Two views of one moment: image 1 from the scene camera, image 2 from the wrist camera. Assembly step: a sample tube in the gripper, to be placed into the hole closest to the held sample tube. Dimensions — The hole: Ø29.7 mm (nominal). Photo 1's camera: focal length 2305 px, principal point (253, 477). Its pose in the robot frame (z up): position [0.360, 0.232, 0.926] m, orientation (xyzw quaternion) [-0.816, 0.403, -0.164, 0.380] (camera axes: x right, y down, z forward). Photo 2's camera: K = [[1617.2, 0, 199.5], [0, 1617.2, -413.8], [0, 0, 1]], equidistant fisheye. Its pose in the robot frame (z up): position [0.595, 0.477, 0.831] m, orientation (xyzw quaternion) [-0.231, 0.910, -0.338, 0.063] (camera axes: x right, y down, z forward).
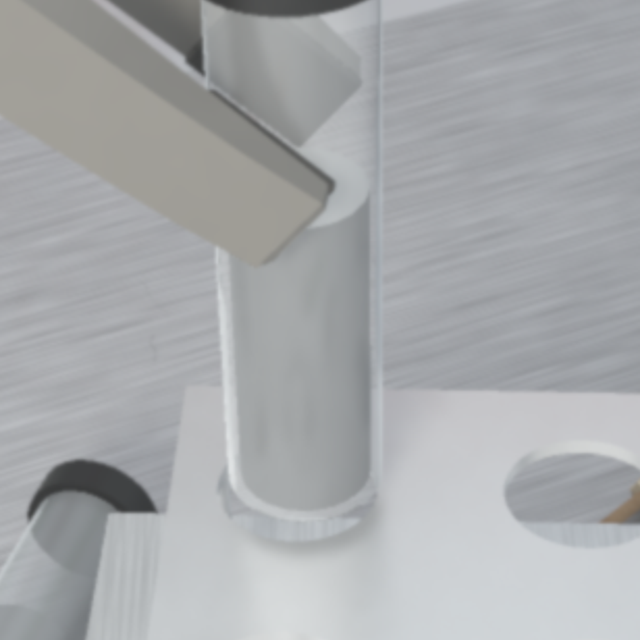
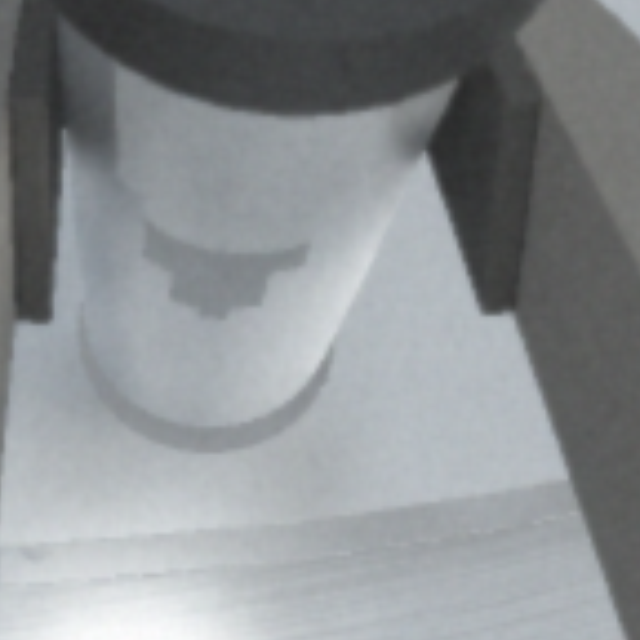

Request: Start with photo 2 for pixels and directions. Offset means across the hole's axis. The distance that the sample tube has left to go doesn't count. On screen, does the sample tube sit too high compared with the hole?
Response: Yes
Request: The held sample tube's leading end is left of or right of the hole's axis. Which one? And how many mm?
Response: 0.0 mm
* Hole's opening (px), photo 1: (297, 486)
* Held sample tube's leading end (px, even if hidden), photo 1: (305, 474)
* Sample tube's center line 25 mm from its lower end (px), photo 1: (302, 367)
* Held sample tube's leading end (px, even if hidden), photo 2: (208, 309)
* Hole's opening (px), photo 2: (207, 329)
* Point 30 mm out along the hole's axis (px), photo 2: (221, 257)
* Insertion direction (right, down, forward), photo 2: [-0.04, 0.64, 0.76]
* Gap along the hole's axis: 3.1 mm
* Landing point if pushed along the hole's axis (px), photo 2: (207, 316)
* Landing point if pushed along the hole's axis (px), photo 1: (306, 487)
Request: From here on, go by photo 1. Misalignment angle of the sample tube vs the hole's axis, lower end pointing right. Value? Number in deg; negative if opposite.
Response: 0
